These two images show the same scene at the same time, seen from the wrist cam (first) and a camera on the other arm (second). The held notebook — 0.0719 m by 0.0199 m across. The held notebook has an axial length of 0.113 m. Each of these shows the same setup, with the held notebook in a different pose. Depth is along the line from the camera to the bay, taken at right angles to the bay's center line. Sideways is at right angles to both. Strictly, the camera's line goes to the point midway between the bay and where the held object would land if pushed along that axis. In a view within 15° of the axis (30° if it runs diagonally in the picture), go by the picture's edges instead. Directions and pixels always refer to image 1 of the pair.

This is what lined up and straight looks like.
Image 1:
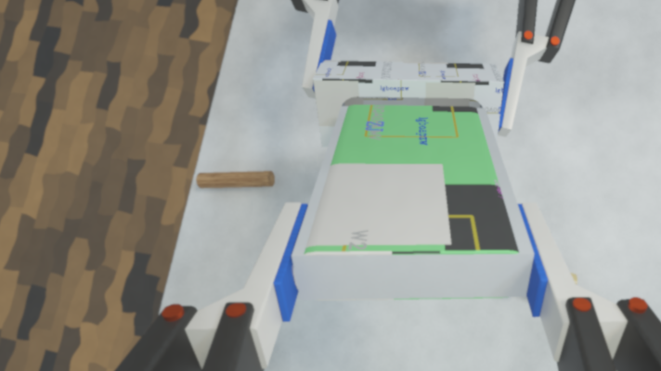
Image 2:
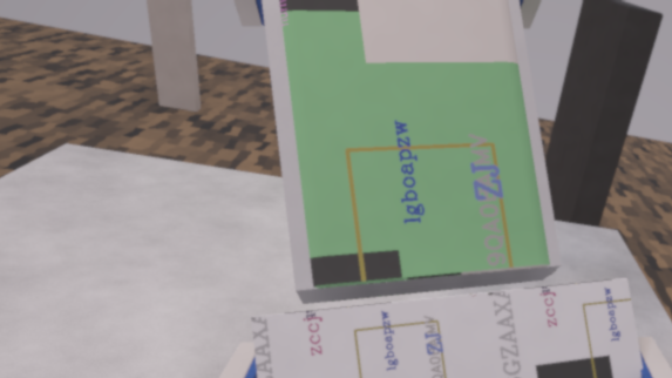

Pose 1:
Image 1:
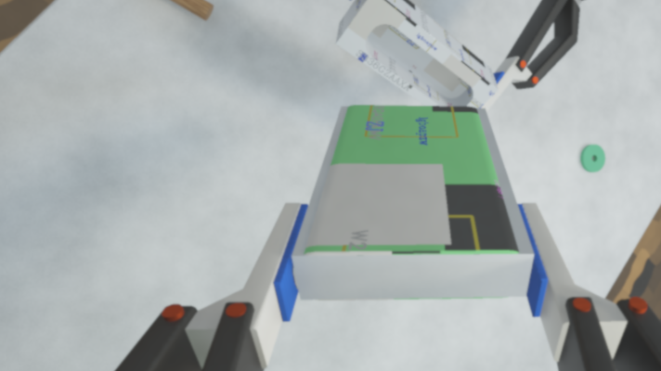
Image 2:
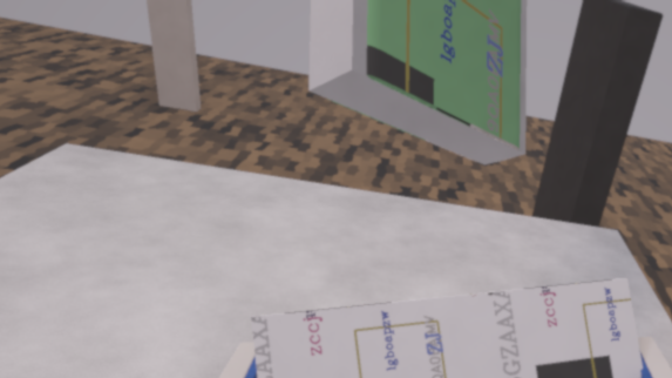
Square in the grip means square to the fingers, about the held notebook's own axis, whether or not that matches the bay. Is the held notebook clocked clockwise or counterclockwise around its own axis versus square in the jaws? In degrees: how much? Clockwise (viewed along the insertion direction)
0°
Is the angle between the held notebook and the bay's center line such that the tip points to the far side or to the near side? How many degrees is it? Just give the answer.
Far side, 10°
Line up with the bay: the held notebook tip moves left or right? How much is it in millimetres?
Right, 8.1 mm
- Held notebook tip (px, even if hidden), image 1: [413, 123]
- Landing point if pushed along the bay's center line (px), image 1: [408, 70]
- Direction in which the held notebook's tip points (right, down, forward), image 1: [-0.06, -0.57, 0.82]

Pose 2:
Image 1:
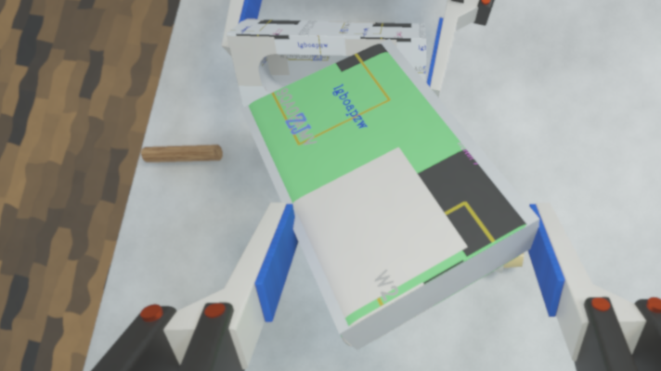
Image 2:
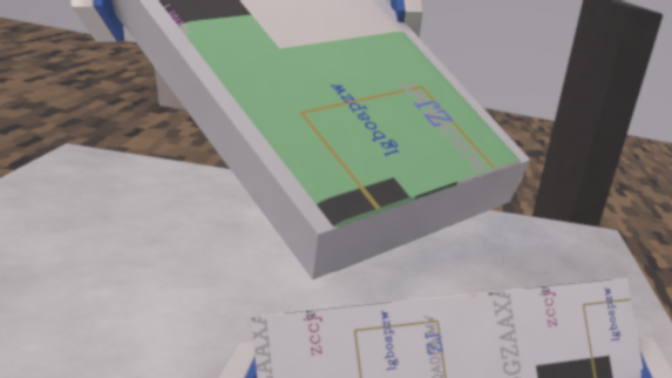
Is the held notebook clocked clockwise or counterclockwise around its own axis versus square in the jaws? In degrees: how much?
Counterclockwise, 12°
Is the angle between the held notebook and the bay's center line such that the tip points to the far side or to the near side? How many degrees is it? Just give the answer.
Near side, 2°
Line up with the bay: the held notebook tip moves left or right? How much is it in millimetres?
Right, 3.0 mm
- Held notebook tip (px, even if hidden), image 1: [323, 88]
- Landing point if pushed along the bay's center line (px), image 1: [331, 69]
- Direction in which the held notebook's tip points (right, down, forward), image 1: [-0.49, -0.71, 0.51]

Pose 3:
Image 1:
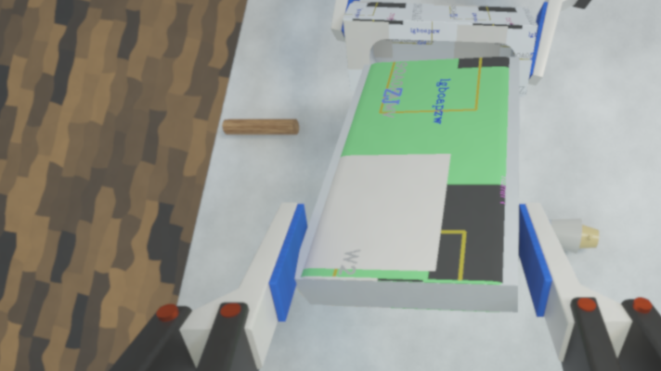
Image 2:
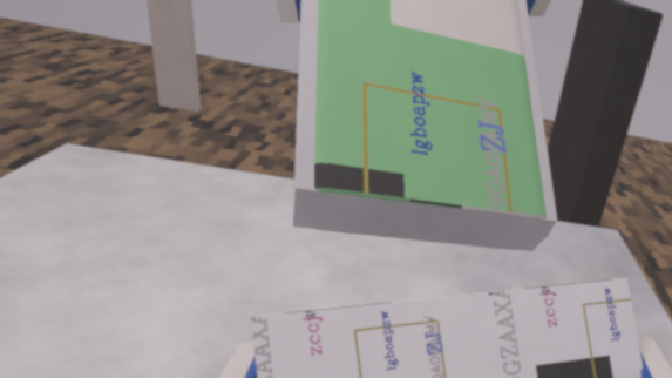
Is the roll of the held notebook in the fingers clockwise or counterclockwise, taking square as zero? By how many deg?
Counterclockwise, 10°
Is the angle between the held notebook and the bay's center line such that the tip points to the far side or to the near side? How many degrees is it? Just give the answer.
Near side, 13°
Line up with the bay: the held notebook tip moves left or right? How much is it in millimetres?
Right, 1.0 mm
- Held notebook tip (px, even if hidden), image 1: [441, 77]
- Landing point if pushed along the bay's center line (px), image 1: [440, 57]
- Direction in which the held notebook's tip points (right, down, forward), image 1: [0.10, -0.79, 0.60]

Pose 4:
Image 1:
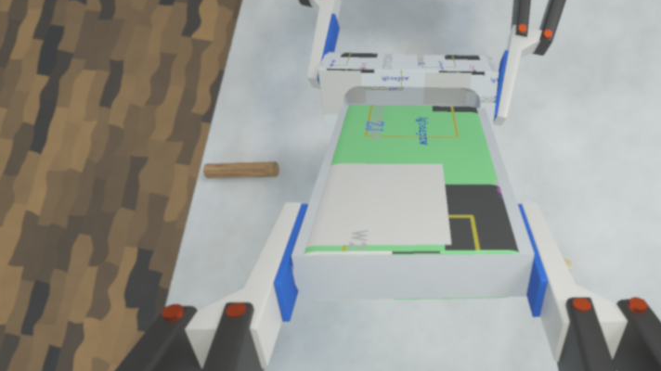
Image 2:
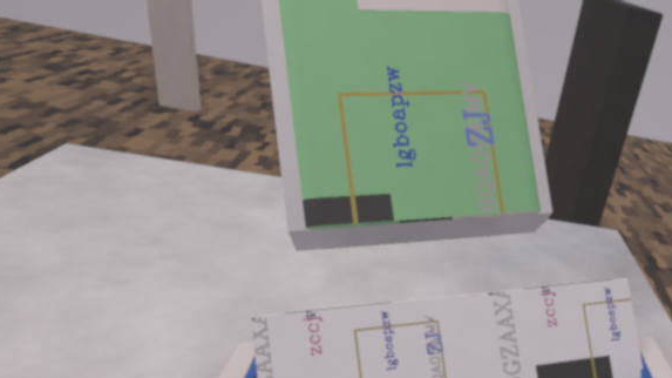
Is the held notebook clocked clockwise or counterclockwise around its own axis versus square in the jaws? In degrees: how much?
0°
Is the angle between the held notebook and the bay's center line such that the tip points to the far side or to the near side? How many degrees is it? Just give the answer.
0°
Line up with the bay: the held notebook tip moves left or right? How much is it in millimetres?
Left, 0.2 mm
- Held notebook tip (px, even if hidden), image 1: [413, 123]
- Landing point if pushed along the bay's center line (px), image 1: [413, 106]
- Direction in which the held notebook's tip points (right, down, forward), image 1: [-0.06, -0.57, 0.82]
